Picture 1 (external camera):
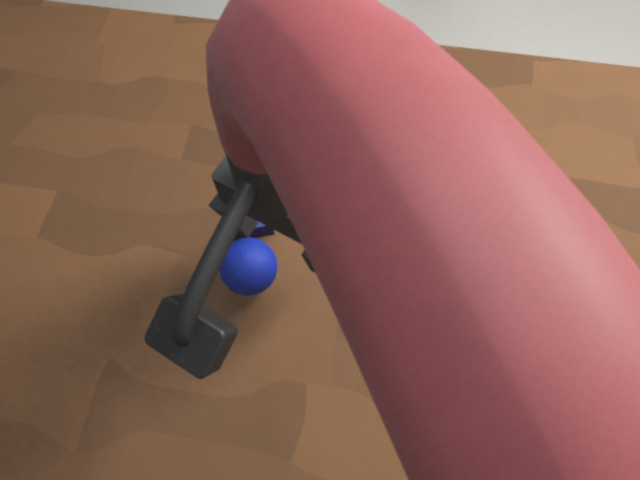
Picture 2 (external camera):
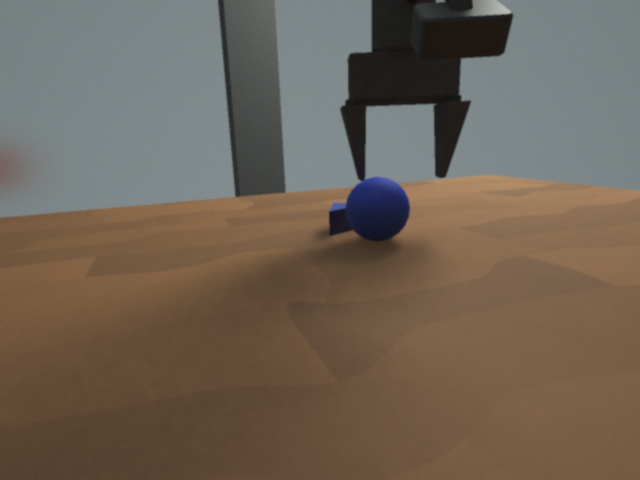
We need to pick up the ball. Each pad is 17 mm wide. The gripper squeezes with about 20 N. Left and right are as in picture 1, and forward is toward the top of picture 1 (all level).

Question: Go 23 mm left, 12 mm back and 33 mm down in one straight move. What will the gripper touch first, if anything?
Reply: The ball
